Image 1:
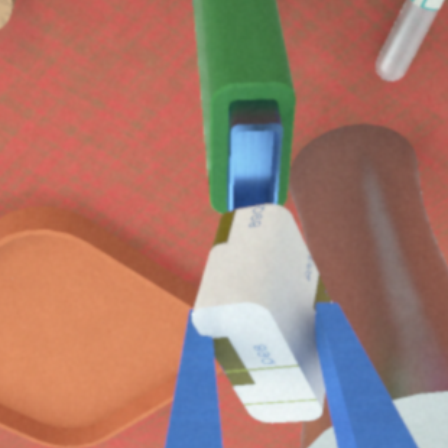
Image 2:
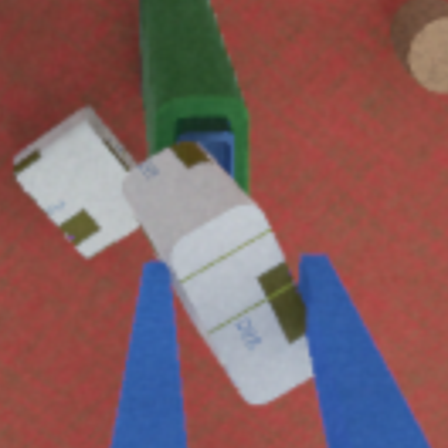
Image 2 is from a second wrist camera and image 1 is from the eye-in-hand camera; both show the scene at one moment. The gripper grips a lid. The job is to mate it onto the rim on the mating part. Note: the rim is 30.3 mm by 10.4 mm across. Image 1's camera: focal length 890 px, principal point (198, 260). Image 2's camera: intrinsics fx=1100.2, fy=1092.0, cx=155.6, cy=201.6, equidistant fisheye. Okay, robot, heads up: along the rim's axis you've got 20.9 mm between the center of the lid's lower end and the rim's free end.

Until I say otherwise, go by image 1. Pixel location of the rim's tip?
(254, 180)

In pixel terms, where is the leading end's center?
(280, 268)

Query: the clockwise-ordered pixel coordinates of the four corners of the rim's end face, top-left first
(231, 125), (283, 123), (274, 229), (228, 231)

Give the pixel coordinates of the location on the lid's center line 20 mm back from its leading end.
(263, 346)

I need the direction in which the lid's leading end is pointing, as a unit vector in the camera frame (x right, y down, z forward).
[0.21, -0.72, 0.66]

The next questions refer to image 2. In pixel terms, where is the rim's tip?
(206, 208)

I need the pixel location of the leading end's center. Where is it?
(196, 236)

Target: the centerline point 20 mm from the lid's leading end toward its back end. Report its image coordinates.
(241, 294)

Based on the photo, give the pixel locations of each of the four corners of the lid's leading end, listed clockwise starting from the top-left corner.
(113, 178), (194, 131), (270, 288), (197, 331)

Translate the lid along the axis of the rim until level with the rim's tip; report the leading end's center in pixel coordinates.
(187, 184)

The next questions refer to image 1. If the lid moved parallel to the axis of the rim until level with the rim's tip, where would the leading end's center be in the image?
(269, 197)

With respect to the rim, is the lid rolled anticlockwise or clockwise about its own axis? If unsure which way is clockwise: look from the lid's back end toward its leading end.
Anticlockwise

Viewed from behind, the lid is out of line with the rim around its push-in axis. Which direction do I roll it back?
Clockwise

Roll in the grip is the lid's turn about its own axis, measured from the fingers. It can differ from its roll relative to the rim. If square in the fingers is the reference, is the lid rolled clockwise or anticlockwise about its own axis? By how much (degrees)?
Anticlockwise, 23°

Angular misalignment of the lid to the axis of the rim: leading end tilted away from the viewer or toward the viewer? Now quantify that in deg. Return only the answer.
Away, 2°

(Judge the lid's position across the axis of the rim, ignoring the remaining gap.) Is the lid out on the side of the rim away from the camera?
Yes

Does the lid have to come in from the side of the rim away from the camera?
Yes

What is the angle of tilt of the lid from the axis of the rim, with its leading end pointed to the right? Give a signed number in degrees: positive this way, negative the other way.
+15

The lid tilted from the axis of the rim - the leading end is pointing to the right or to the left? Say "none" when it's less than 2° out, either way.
Right

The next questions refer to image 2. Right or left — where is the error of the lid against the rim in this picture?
Left

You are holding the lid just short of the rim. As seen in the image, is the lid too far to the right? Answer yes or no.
No
